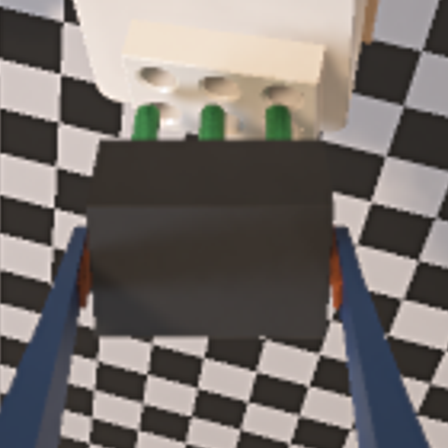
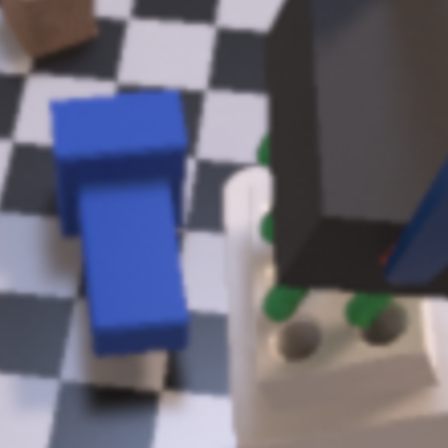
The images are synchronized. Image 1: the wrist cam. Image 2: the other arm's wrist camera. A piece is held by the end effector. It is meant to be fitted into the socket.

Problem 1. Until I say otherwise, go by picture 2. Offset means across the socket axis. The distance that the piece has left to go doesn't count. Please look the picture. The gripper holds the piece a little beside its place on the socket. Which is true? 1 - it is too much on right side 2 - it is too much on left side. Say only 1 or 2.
2
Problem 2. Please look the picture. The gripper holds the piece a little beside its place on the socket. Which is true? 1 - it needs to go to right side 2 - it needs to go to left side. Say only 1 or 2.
1
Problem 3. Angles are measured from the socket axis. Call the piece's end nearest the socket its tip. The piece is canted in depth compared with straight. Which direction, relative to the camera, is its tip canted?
Away from the camera
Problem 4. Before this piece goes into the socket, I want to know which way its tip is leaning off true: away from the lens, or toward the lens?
Away from the lens
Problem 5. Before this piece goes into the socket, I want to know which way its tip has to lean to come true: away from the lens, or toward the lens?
Toward the lens
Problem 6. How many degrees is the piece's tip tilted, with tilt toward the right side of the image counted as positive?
-25°
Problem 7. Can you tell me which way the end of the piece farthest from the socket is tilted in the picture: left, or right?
Right
